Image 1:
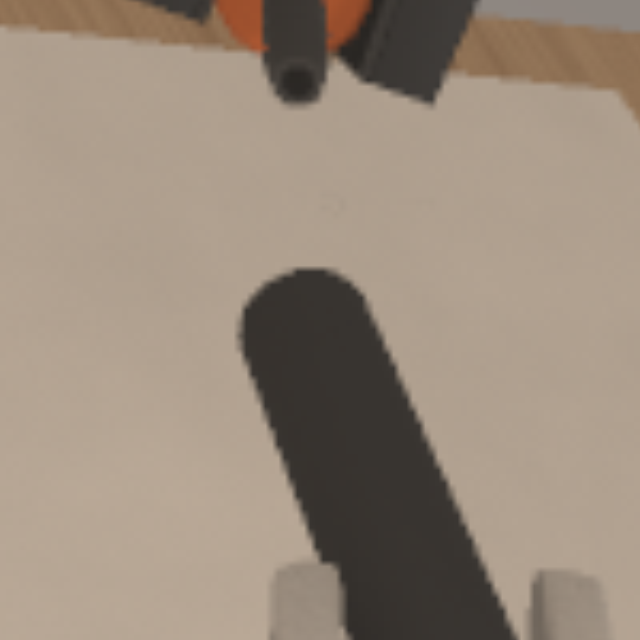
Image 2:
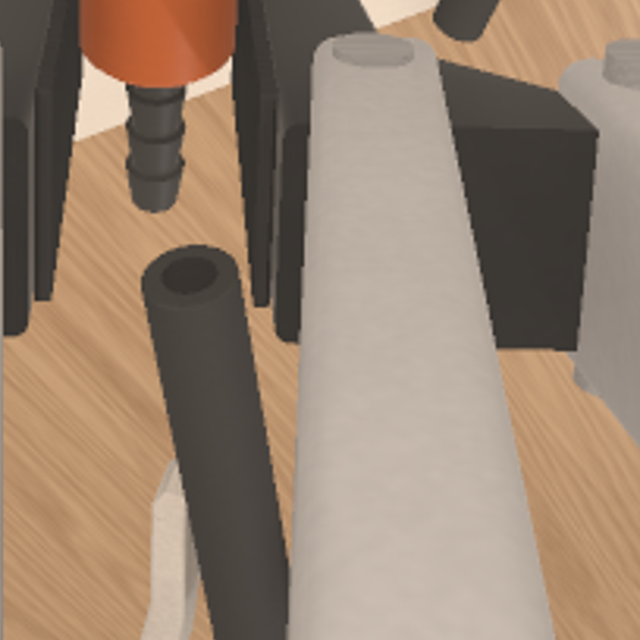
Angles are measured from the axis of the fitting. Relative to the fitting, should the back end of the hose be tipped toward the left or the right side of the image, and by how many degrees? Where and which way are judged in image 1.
Toward the left side, 10 degrees
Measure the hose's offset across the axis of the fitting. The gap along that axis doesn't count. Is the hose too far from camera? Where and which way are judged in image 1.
Yes
